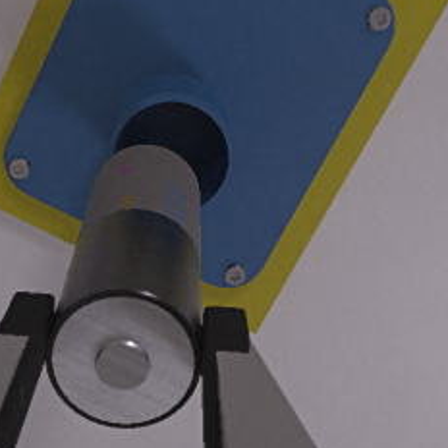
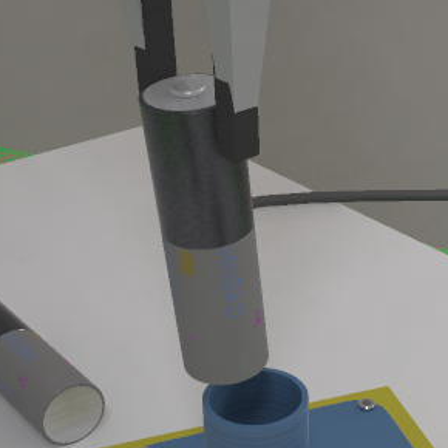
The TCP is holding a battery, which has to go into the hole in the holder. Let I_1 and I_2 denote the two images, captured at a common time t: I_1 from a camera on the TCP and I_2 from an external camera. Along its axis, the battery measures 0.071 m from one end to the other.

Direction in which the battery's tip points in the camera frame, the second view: [0.02, 0.81, 0.59]
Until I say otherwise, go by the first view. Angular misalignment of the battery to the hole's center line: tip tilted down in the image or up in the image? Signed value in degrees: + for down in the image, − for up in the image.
-5.0
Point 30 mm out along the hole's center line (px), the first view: (168, 192)
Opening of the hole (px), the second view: (255, 396)
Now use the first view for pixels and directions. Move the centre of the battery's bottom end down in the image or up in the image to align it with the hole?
Up
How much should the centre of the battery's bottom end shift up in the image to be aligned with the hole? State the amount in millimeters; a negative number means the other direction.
+5.1
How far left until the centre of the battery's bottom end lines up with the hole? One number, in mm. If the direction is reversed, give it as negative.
-4.6
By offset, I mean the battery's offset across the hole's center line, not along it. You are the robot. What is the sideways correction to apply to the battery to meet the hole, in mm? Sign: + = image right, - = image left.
+4.6 mm
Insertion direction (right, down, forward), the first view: [0.07, -0.30, 0.95]
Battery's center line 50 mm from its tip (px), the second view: (201, 178)
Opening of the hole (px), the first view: (171, 159)
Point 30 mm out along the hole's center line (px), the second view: (252, 294)
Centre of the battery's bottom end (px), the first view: (146, 195)
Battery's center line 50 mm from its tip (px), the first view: (131, 300)
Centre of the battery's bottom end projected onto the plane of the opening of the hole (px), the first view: (148, 182)
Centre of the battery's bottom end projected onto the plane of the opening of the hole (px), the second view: (228, 398)
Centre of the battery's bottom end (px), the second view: (226, 359)
